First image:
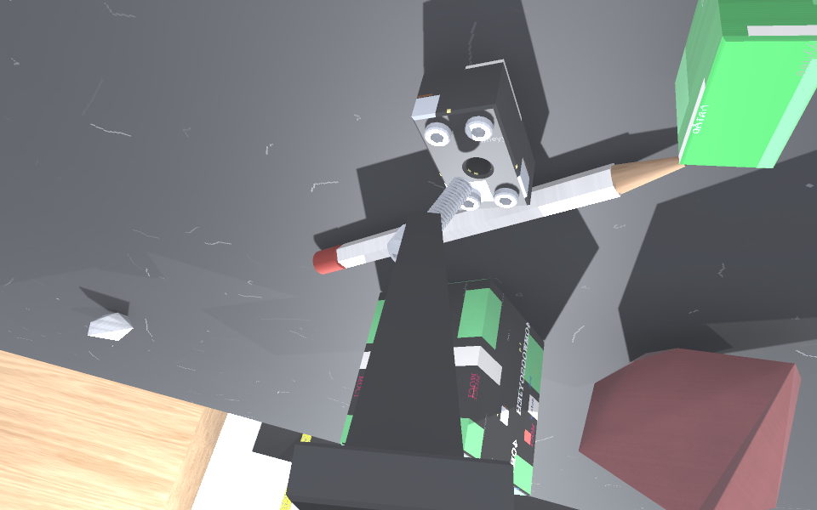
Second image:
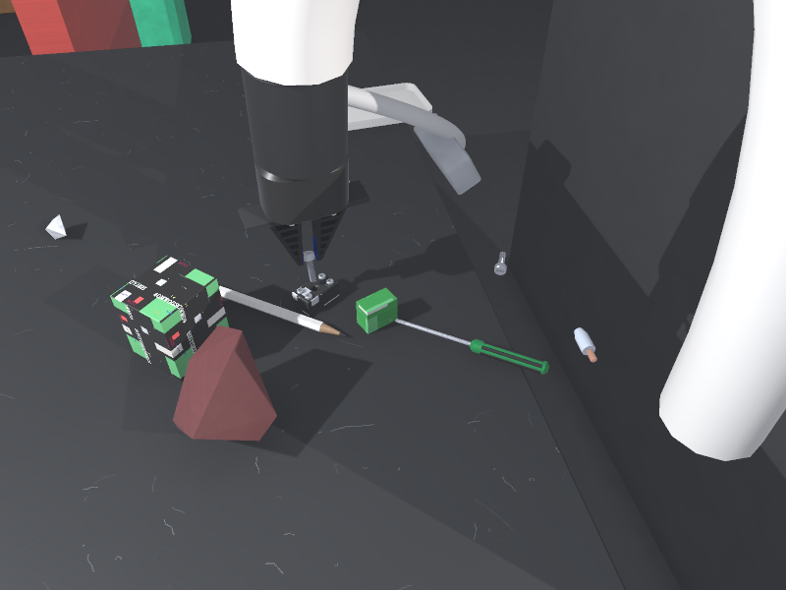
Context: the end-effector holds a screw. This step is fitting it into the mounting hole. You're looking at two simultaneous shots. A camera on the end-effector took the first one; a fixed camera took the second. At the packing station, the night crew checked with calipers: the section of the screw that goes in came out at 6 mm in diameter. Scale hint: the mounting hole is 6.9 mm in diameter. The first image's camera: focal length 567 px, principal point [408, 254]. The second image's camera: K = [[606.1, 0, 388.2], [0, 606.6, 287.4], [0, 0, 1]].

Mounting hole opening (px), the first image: [477, 168]
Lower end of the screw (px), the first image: [463, 184]
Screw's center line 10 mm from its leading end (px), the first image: [442, 211]
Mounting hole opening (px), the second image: [314, 287]
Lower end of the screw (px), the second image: [313, 280]
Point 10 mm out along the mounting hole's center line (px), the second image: [314, 279]
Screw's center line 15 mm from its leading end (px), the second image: [310, 265]
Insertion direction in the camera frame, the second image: [0.00, 0.74, 0.67]
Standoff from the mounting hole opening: 6.3 mm
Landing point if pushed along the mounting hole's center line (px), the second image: [313, 285]
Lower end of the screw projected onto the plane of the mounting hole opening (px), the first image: [466, 166]

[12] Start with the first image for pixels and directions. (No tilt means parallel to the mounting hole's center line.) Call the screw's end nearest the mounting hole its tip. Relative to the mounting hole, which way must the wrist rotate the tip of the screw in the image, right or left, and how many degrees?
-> Left, 21 degrees

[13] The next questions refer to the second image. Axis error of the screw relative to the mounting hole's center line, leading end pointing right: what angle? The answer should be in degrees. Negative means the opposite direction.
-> 5

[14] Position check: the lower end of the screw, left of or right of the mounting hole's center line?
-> Left

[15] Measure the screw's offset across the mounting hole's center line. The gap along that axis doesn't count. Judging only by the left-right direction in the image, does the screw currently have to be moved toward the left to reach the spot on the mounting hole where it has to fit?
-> No
